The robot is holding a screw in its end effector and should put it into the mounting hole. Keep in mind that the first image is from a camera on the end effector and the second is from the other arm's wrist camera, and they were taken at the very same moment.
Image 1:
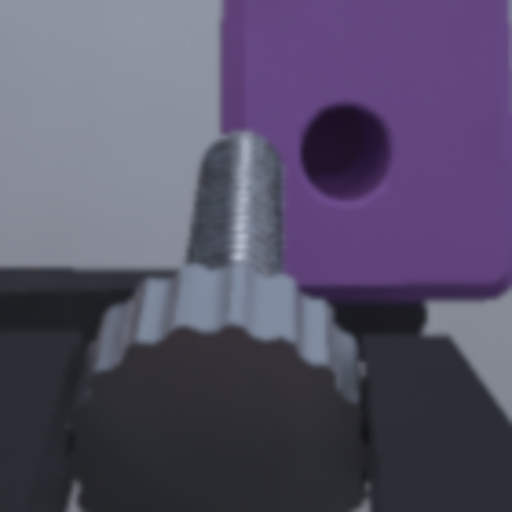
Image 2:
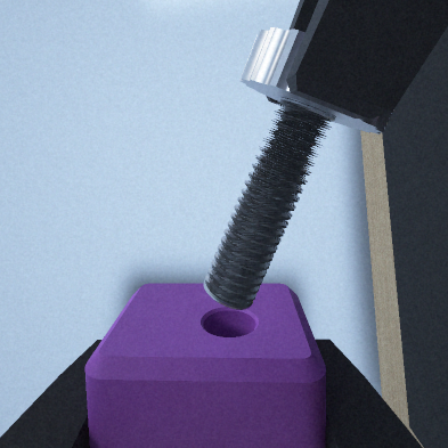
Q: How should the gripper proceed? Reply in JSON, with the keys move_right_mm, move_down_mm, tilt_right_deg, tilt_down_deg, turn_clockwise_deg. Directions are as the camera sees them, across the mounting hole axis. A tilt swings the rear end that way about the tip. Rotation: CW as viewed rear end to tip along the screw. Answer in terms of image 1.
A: {"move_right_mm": 11.3, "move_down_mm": -0.1, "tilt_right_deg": 5, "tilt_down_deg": -23, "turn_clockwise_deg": 0}
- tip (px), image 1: [241, 168]
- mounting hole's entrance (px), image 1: [346, 153]
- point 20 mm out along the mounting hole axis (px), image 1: [378, 180]
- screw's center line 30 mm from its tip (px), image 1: [222, 403]
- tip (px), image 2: [227, 293]
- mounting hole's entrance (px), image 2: [229, 320]
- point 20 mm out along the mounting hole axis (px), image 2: [227, 212]
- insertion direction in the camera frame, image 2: [0.02, 1.00, 0.09]
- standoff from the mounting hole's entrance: 10 mm
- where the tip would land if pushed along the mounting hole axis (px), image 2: [228, 360]
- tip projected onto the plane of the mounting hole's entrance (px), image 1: [237, 155]
